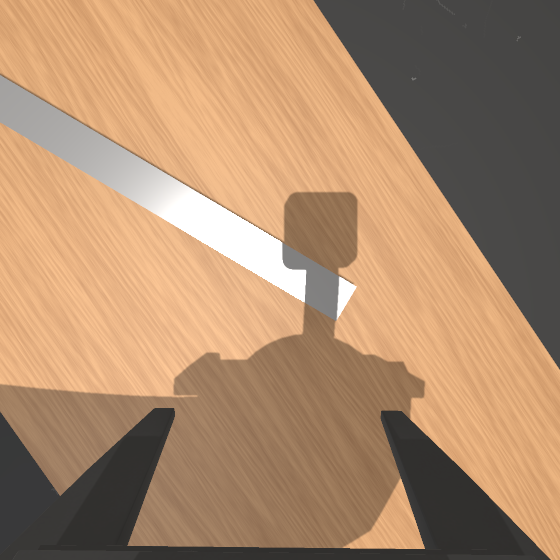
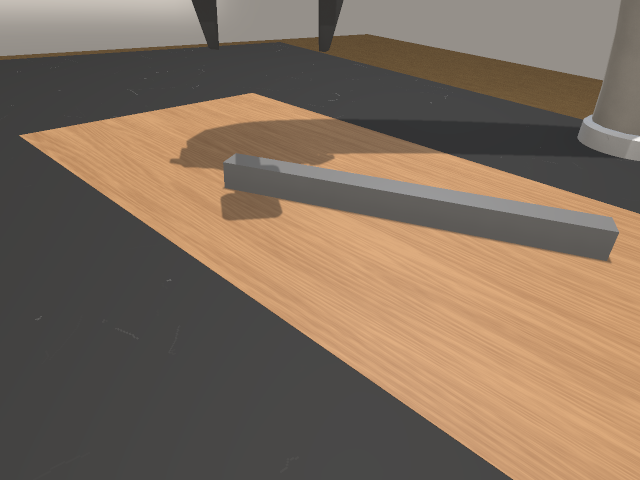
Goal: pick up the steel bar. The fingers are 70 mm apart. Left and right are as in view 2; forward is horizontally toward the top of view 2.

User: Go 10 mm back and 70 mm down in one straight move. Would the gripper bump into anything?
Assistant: No
